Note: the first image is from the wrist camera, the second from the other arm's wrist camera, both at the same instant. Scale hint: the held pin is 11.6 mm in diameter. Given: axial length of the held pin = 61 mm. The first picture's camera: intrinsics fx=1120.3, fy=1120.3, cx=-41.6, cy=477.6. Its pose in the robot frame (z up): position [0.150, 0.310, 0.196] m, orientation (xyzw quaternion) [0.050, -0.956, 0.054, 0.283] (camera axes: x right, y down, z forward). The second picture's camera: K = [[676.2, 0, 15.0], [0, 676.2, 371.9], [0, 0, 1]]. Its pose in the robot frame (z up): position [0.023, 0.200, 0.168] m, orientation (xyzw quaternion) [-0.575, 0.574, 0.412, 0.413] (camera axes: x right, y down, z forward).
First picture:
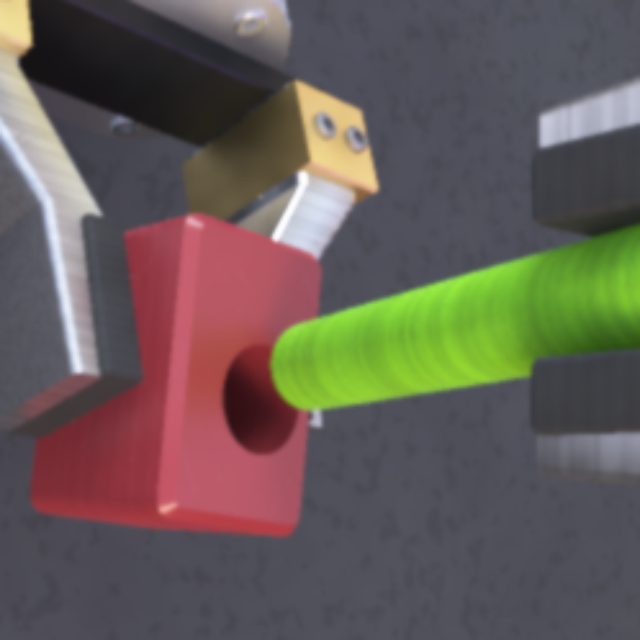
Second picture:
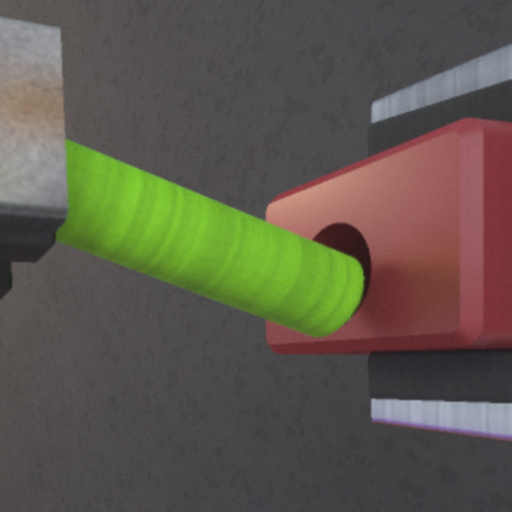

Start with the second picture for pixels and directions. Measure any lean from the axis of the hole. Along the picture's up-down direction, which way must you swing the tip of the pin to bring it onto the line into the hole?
Upward
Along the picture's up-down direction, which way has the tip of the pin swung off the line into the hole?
Downward
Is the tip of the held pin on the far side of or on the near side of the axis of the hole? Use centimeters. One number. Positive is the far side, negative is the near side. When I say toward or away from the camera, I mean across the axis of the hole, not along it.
-0.53
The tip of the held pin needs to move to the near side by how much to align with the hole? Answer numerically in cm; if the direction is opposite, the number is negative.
-0.53
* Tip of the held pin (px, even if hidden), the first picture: [305, 368]
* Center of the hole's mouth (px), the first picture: [261, 399]
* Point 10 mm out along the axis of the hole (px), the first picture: [323, 395]
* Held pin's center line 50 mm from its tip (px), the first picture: [621, 296]
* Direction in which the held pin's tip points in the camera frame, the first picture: [-0.27, 0.03, 0.96]
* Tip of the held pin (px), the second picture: [336, 299]
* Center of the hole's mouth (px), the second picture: [332, 275]
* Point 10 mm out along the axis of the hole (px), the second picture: [271, 272]
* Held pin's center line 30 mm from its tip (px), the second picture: [141, 222]
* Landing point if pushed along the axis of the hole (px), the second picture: [357, 300]
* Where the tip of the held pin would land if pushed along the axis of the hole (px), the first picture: [286, 369]
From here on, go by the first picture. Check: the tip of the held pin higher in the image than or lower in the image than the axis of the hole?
Higher
